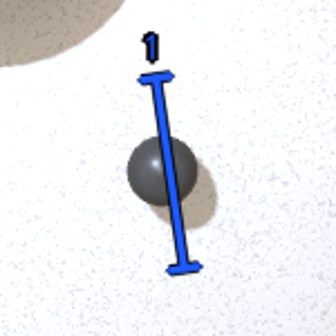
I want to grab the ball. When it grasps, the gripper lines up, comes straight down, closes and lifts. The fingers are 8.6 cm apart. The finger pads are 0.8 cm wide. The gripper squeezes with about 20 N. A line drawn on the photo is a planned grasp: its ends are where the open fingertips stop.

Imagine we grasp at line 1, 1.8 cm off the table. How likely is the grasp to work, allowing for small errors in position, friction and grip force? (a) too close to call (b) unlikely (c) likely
c
